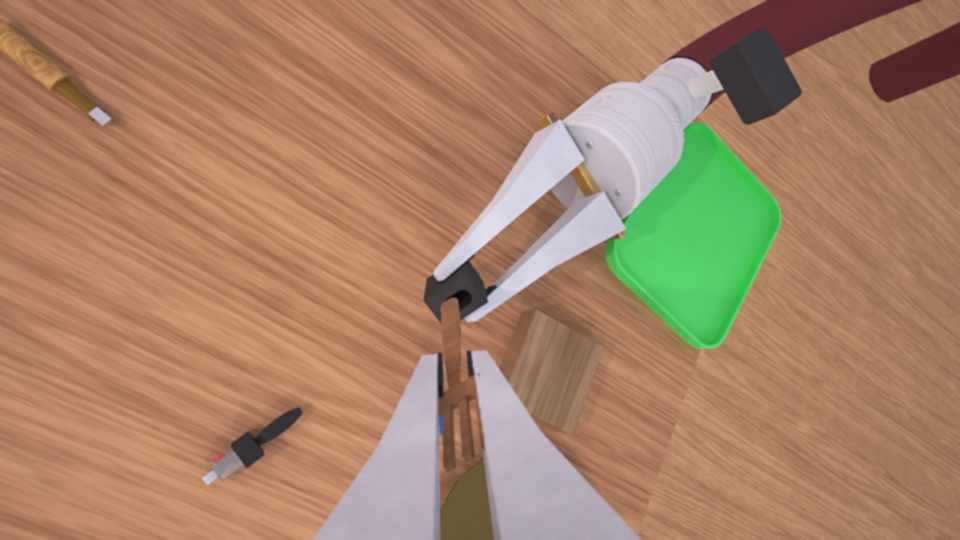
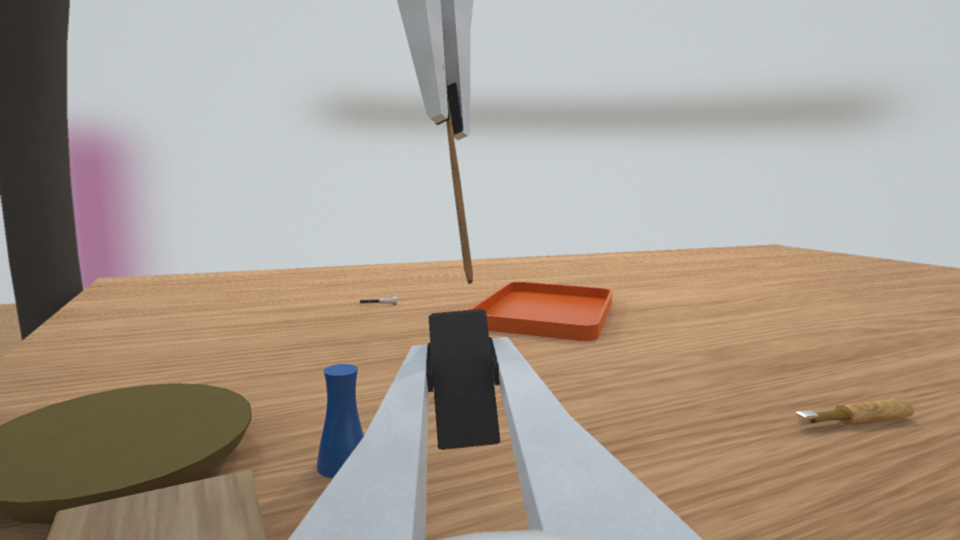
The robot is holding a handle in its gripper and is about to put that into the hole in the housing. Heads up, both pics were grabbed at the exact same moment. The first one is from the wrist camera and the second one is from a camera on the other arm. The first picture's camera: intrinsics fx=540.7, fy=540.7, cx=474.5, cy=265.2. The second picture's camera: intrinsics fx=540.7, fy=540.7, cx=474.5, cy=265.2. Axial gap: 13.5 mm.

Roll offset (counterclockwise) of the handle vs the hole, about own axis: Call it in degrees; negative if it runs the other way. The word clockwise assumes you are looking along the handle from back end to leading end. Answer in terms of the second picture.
-4

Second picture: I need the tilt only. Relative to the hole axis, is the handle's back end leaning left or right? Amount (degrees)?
left, 2°

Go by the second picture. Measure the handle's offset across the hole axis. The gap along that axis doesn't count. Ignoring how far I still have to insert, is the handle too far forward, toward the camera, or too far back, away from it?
It's too far back.

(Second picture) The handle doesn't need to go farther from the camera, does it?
No, it doesn't.

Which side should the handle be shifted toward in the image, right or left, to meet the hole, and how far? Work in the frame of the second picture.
Left, 6 mm

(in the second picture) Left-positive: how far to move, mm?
6 mm

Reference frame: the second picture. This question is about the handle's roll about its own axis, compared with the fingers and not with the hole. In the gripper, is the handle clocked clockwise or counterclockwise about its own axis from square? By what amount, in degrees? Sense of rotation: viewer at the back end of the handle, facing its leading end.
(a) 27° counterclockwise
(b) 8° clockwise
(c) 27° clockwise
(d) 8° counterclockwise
a

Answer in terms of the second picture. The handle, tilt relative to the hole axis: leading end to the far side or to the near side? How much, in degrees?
0°
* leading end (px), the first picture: (449, 301)
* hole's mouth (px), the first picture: (458, 301)
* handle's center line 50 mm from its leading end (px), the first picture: (451, 343)
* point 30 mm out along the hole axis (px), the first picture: (459, 321)
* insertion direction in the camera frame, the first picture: [-0.05, -0.23, 0.97]
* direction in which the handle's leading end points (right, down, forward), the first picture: [-0.06, -0.25, 0.97]
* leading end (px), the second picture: (469, 281)
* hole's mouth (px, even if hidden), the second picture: (456, 318)
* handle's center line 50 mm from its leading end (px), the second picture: (454, 161)
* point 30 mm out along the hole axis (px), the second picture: (449, 239)
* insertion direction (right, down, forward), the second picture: [0.10, 0.94, -0.33]
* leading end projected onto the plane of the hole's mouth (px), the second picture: (473, 317)
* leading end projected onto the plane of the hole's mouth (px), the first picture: (449, 293)

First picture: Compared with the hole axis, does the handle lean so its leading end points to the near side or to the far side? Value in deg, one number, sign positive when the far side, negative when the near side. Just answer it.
-1

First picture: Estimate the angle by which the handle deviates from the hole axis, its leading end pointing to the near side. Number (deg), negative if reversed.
1
